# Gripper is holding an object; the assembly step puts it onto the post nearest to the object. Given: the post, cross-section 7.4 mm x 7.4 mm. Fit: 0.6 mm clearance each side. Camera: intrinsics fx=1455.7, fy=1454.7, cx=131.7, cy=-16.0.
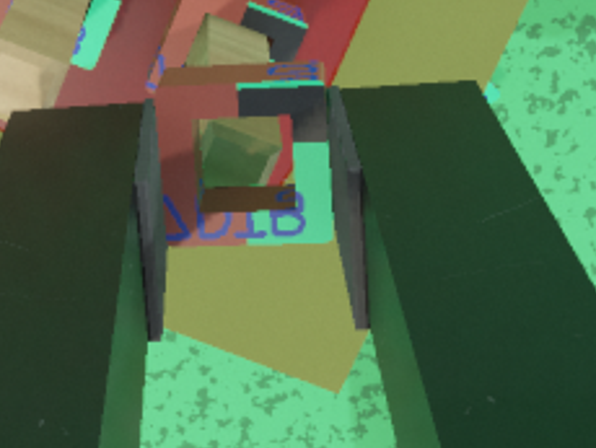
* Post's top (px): (231, 171)
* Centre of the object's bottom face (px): (247, 140)
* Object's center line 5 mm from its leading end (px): (245, 157)
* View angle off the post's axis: 21.6°
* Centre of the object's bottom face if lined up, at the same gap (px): (231, 176)
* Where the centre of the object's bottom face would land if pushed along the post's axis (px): (247, 137)

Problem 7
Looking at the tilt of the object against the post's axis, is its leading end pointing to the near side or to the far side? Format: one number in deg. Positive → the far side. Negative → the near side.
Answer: 3.0

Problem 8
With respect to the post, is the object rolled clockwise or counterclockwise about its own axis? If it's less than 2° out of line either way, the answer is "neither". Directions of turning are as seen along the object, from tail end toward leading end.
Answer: Counterclockwise

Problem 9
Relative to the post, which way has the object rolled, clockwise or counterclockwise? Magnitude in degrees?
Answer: Counterclockwise, 26.3°

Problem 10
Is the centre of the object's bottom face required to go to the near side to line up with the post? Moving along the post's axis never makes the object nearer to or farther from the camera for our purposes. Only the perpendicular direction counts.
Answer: No

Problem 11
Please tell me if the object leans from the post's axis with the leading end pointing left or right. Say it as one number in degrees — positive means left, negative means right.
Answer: -4.3
